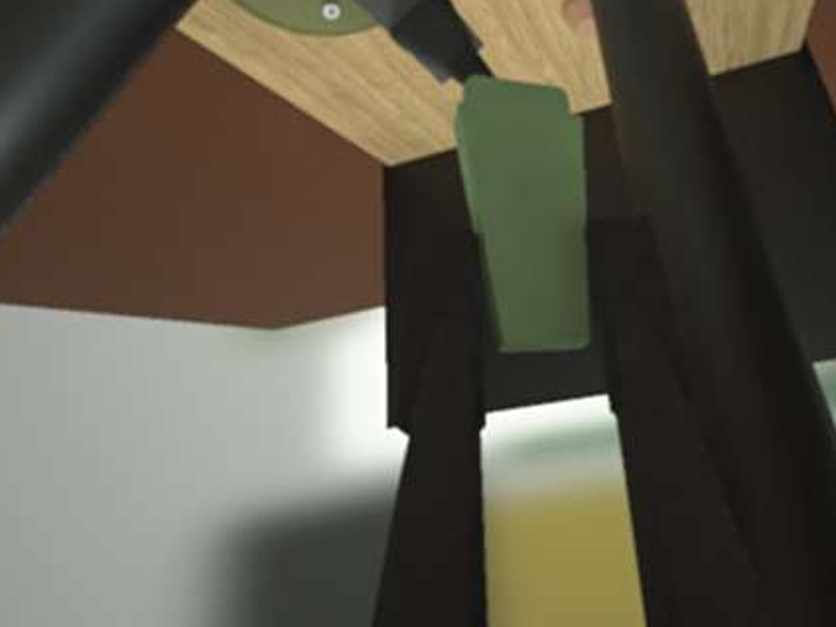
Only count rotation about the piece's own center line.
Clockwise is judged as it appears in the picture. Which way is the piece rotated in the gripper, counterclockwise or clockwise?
clockwise

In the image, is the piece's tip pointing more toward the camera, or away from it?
away

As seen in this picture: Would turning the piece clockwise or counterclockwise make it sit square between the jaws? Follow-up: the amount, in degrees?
counterclockwise, 16 deg
